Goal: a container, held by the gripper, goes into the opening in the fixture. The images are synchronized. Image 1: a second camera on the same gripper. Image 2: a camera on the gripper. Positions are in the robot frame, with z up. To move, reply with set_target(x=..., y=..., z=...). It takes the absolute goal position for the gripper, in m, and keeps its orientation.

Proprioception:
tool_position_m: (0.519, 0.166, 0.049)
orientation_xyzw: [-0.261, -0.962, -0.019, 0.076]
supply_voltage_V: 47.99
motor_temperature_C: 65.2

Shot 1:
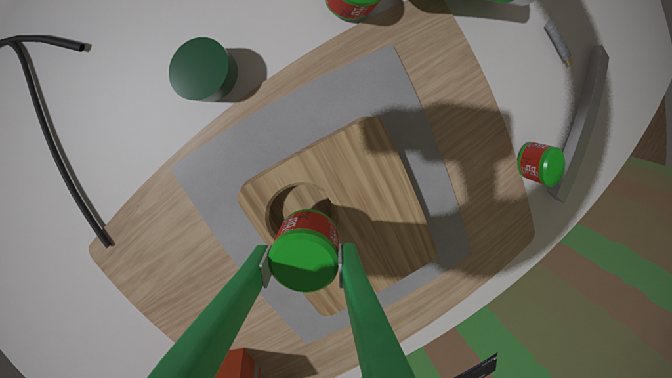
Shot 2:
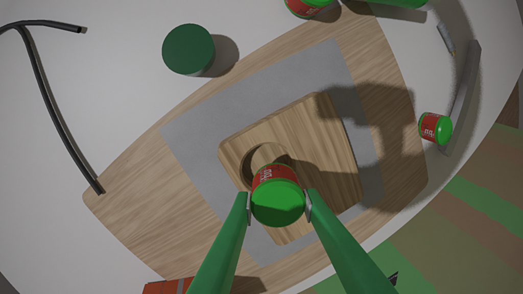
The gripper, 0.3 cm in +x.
set_target(x=0.522, y=0.166, z=0.049)

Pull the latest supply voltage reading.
47.99 V
